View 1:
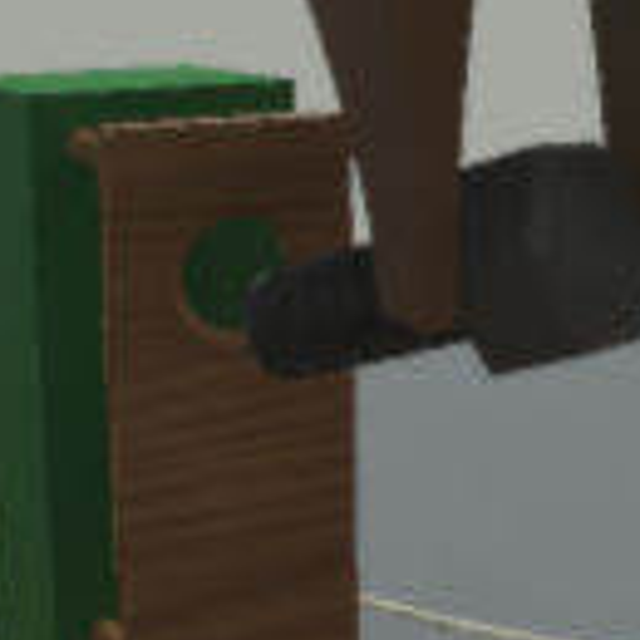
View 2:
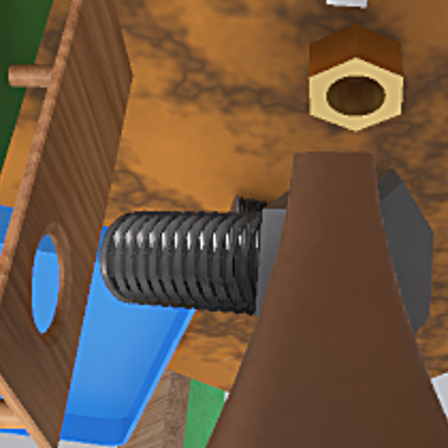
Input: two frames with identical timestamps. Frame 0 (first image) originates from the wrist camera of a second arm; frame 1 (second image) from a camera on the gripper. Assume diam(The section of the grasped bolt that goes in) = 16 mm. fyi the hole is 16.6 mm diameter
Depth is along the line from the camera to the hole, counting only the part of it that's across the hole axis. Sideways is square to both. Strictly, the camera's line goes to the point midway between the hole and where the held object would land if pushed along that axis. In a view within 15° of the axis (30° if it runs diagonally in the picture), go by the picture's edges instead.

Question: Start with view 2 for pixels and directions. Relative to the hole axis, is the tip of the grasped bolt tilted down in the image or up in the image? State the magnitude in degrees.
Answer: Up, 2°
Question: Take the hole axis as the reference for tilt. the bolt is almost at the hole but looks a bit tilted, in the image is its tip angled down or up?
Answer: its tip is angled up.
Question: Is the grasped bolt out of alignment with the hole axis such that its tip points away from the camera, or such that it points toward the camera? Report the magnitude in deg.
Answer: Away, 32°
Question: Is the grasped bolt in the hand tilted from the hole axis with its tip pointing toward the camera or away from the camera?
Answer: Away
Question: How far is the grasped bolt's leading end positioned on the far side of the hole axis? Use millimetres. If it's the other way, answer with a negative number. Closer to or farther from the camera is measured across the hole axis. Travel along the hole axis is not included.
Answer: 2.3
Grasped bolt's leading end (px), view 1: x=280, y=326
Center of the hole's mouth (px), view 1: x=239, y=274
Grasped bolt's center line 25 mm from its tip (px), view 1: x=426, y=288
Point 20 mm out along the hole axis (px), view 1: x=300, y=300
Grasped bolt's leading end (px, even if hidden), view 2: x=131, y=256
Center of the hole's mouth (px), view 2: x=53, y=283
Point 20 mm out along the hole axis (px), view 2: x=173, y=284
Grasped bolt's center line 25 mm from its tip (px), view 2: x=248, y=262
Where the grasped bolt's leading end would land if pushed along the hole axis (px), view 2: x=58, y=256
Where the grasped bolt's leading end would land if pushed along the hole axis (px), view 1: x=243, y=309
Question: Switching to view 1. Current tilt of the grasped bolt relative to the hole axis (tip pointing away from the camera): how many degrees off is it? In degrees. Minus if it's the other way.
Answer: -15
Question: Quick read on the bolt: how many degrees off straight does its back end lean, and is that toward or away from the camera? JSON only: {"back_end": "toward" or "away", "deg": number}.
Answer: {"back_end": "away", "deg": 15}
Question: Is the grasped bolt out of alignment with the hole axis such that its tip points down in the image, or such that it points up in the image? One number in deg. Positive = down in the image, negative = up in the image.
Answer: 28
